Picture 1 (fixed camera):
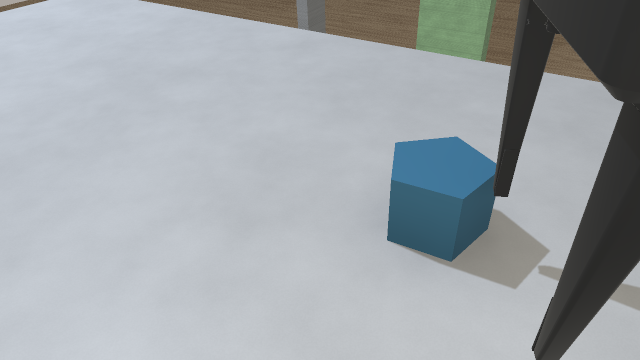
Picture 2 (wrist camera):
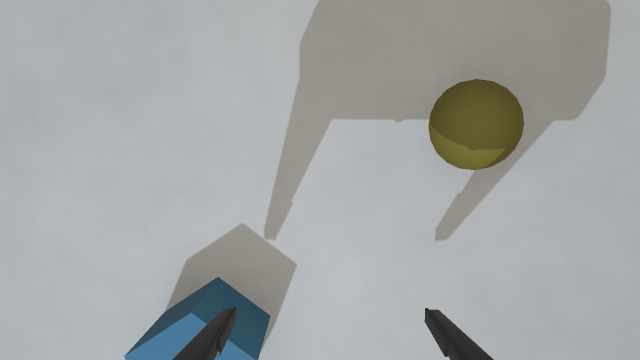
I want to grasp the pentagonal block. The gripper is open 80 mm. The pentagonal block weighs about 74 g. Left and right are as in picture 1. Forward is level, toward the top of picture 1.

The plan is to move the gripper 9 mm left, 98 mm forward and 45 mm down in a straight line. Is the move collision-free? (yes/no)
no
